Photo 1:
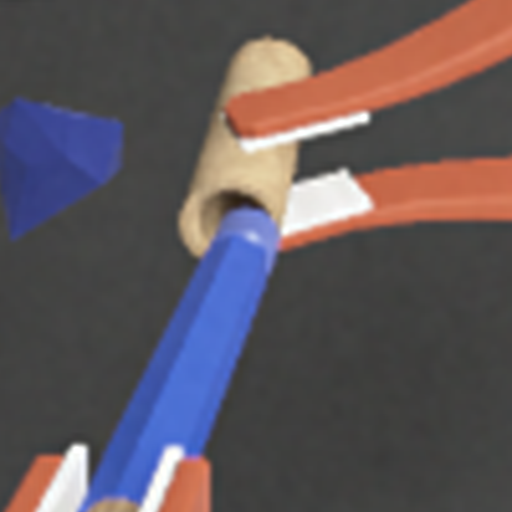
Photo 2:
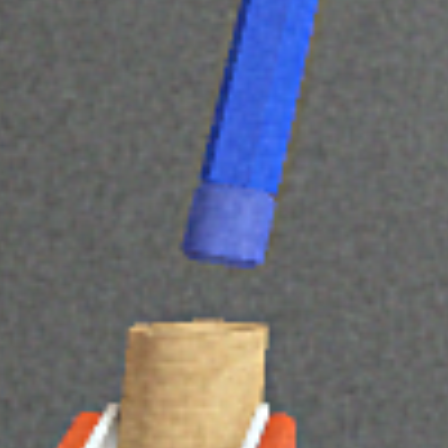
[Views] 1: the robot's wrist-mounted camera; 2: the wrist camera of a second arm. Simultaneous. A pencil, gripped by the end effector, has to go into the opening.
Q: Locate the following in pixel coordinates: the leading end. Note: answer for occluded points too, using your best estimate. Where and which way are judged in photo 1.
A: (249, 235)
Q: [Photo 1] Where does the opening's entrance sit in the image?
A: (231, 225)
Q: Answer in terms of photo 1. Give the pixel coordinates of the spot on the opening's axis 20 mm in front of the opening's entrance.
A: (210, 308)
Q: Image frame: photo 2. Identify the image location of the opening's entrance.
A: (198, 327)
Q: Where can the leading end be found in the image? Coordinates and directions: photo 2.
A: (220, 264)
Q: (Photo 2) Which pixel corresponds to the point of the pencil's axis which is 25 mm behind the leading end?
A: (267, 53)
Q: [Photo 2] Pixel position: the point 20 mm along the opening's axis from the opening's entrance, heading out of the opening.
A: (212, 153)
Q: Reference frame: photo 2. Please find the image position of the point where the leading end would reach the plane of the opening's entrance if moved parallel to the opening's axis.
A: (215, 330)
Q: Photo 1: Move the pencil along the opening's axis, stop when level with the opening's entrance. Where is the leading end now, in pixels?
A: (255, 207)
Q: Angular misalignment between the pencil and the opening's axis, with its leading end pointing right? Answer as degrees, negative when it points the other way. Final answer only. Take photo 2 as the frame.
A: -9
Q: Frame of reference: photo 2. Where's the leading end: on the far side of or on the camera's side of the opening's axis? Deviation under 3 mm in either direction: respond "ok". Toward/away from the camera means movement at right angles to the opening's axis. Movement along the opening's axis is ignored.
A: Camera's side
